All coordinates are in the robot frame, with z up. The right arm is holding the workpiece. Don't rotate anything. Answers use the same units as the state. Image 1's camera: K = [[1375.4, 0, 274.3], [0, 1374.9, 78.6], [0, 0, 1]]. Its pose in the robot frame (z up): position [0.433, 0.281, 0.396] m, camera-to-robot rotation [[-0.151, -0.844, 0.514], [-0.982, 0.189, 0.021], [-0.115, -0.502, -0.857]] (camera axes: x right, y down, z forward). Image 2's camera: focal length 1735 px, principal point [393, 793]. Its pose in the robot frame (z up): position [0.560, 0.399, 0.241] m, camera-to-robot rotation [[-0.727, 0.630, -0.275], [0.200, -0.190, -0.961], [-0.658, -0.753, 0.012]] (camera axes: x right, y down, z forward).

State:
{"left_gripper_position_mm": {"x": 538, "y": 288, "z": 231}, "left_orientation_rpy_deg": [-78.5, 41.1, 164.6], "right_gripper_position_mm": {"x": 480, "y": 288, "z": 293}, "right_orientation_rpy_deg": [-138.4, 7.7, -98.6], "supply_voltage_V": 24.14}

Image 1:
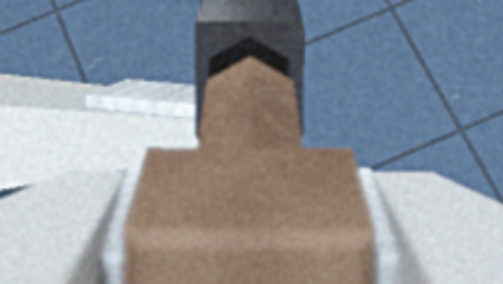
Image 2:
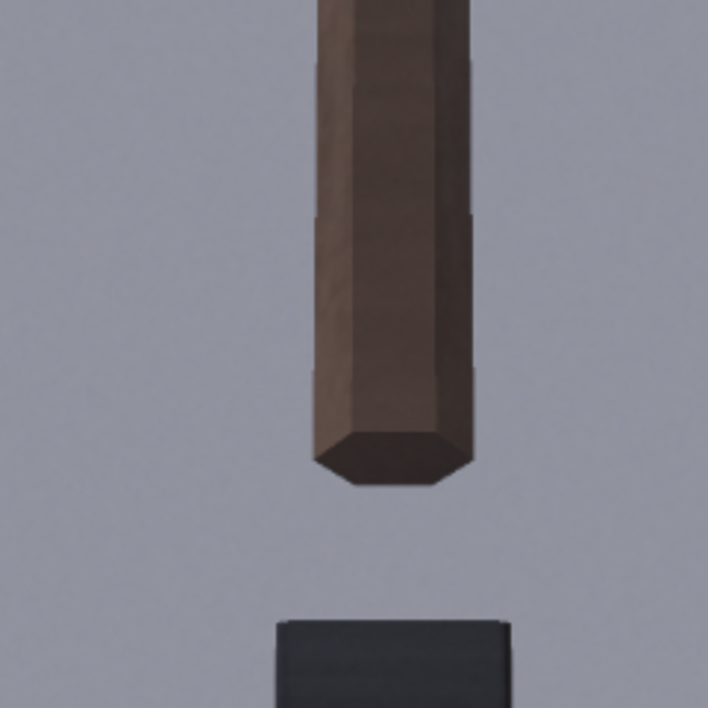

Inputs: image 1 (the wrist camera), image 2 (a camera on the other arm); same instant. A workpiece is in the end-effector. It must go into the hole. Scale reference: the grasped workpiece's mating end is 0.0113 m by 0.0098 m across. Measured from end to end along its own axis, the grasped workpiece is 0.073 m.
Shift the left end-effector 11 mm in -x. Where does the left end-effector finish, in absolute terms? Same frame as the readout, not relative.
{"x": 527, "y": 288, "z": 231}
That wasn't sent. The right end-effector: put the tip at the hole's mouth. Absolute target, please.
{"x": 489, "y": 288, "z": 283}
